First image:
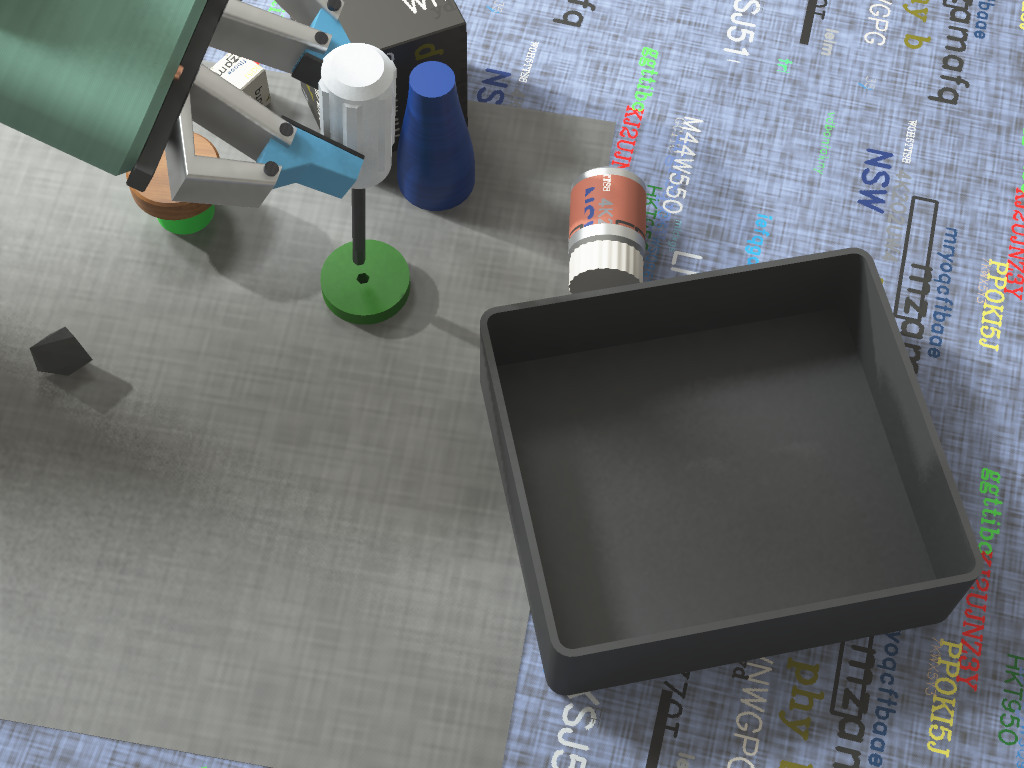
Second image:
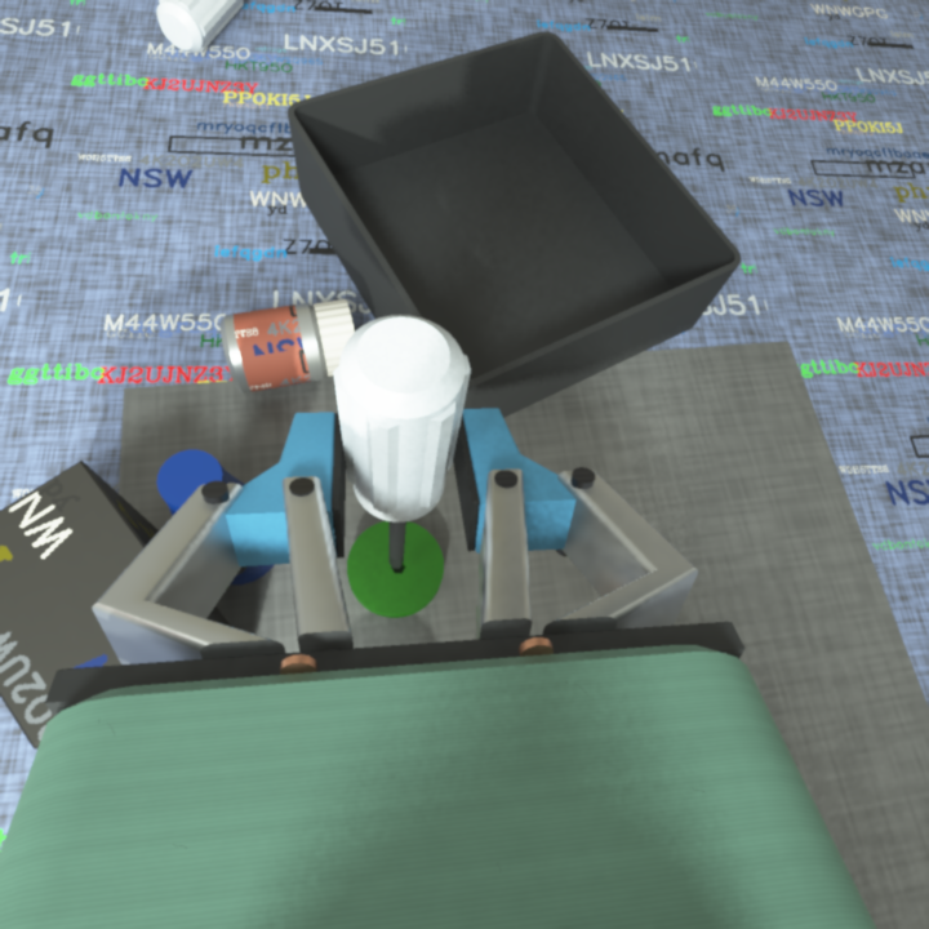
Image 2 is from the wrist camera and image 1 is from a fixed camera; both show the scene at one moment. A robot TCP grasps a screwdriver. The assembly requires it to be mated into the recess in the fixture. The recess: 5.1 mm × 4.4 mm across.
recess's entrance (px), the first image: (363, 278)
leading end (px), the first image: (359, 260)
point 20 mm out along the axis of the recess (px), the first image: (359, 249)
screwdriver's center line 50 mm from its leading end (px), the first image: (358, 184)
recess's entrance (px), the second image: (398, 567)
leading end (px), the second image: (396, 562)
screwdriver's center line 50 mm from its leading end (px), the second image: (398, 502)
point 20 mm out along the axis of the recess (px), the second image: (399, 551)
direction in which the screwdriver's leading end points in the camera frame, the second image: [-0.11, 0.44, 0.89]
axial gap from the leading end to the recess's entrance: 11 mm
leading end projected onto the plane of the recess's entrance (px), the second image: (395, 570)
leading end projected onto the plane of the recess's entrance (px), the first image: (361, 275)

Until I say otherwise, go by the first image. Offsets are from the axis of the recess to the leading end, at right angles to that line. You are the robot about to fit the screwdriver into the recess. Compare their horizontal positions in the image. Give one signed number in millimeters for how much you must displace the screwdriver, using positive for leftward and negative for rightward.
-1 mm

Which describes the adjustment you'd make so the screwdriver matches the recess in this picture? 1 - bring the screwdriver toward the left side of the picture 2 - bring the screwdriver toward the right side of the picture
2

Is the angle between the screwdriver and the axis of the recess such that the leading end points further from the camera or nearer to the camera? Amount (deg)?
further, 2°

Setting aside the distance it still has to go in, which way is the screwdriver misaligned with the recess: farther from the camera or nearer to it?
Farther

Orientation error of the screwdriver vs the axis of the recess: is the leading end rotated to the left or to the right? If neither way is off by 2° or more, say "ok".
left

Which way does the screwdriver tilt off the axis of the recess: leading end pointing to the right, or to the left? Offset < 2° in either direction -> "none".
left
